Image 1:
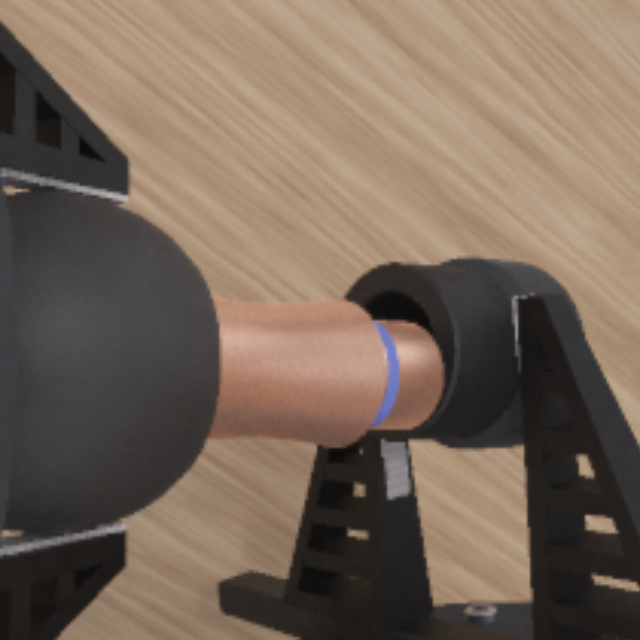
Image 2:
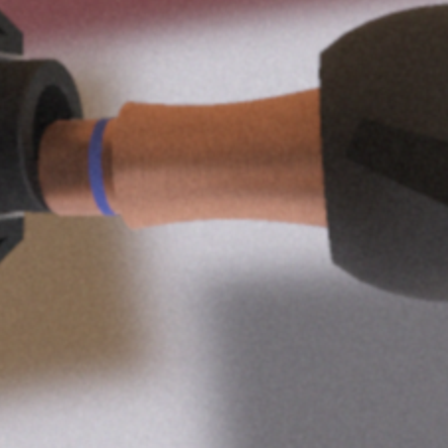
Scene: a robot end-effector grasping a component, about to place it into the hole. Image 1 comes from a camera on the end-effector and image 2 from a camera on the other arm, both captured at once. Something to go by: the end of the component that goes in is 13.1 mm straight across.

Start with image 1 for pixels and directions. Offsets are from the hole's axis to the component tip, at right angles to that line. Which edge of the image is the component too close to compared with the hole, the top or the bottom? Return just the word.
bottom

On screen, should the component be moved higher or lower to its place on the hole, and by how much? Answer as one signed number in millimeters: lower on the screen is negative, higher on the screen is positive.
+3.0 mm

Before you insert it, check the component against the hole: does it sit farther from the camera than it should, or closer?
Closer

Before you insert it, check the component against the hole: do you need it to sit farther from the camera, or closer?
Farther

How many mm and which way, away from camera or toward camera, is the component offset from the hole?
4.6 mm toward the camera.

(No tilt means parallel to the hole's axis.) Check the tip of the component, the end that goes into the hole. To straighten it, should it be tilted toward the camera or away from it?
Away from it

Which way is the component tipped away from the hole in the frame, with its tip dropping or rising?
dropping

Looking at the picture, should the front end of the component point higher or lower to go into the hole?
higher
